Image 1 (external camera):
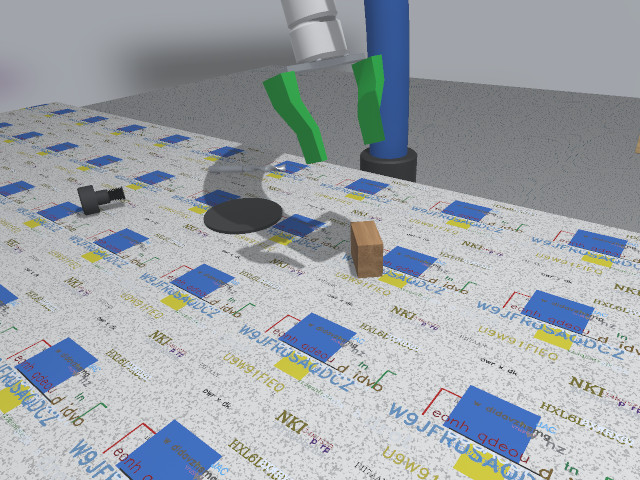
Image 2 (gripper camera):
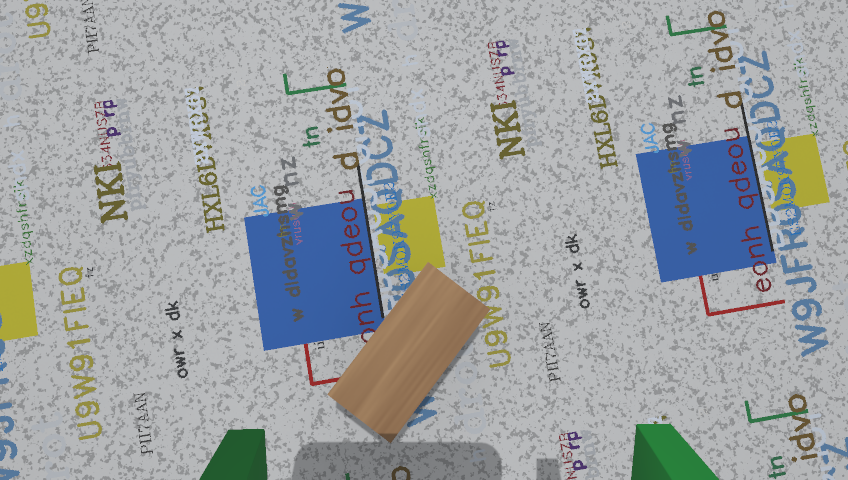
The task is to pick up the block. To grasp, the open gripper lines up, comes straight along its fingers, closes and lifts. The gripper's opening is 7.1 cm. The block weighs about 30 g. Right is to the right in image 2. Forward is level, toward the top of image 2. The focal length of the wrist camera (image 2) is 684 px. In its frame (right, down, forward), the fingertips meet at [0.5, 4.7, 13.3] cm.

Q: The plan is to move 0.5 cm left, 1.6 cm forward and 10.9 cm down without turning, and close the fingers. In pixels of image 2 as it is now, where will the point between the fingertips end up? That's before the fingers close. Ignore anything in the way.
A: [414, 354]

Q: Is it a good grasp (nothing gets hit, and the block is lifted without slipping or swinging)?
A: Yes

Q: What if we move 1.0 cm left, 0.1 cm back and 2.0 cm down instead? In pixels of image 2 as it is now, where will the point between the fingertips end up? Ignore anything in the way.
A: [400, 460]

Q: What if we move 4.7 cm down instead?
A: [437, 433]
